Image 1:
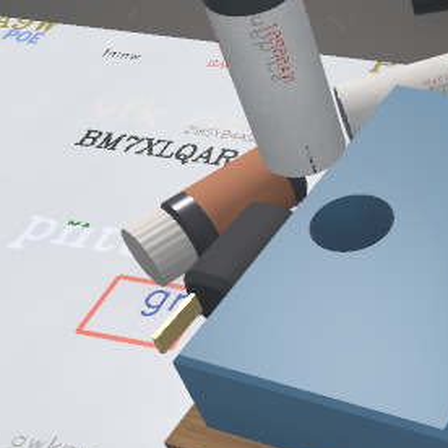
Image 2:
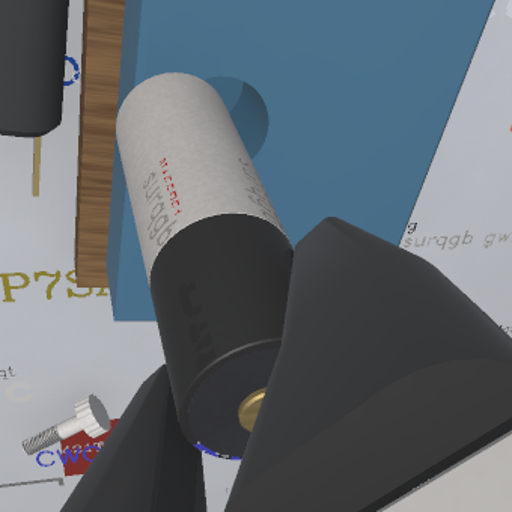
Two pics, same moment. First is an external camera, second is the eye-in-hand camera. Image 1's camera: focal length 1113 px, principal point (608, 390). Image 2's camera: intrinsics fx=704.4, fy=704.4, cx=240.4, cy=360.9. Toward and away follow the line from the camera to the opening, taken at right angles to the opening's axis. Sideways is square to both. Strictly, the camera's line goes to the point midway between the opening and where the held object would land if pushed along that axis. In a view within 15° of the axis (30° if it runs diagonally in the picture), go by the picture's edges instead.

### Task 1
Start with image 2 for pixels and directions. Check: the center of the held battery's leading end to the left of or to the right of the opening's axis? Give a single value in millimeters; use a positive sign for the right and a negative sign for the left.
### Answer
-8.4
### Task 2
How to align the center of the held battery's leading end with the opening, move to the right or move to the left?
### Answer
right
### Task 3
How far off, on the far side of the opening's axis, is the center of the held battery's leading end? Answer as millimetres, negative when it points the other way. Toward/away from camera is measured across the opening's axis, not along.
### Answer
-11.6
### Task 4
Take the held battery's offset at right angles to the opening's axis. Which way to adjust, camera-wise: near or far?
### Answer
Far.
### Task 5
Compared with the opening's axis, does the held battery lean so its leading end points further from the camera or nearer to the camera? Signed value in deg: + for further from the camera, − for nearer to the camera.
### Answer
-1
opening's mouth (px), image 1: (351, 222)
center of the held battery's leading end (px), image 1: (304, 150)
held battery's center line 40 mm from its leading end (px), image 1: (256, 9)
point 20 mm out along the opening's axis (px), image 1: (332, 160)
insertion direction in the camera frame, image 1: [0.05, 0.63, 0.77]
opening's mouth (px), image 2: (218, 128)
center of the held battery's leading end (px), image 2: (172, 128)
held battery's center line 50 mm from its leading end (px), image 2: (230, 298)
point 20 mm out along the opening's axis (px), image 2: (239, 174)
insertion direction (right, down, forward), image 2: [-0.22, -0.68, 0.70]
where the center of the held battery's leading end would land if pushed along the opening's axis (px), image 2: (161, 94)
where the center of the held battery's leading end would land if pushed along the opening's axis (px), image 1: (319, 197)
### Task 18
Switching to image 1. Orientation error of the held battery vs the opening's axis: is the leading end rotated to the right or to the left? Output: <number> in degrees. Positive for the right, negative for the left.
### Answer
0
